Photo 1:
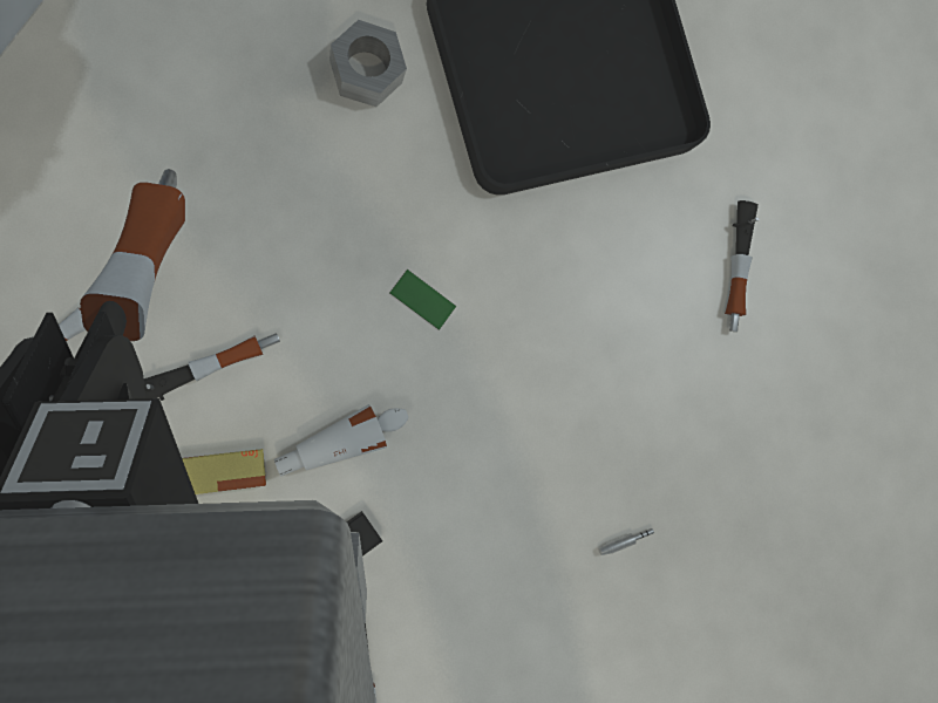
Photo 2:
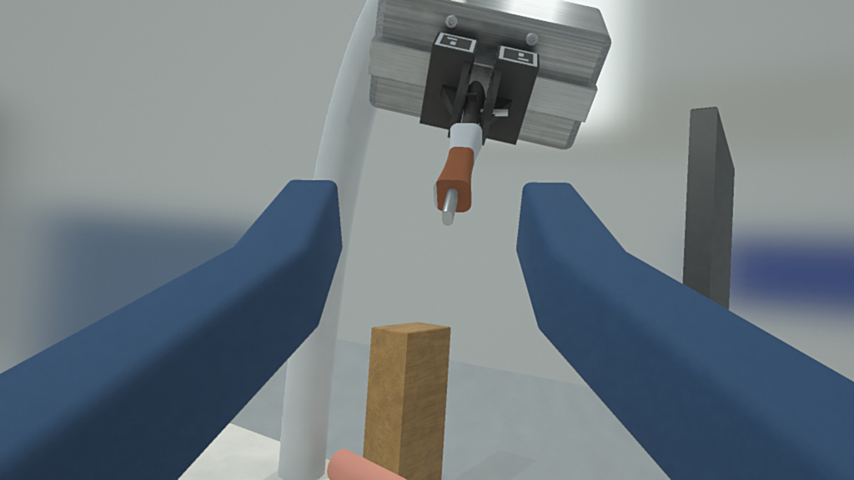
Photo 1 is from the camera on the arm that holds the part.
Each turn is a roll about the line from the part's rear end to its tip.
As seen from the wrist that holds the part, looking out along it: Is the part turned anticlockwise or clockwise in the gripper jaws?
clockwise

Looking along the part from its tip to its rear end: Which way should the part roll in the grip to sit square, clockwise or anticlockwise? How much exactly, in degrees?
clockwise, 12 degrees

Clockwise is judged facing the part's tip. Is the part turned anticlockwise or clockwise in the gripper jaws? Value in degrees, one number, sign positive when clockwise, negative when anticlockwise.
-12
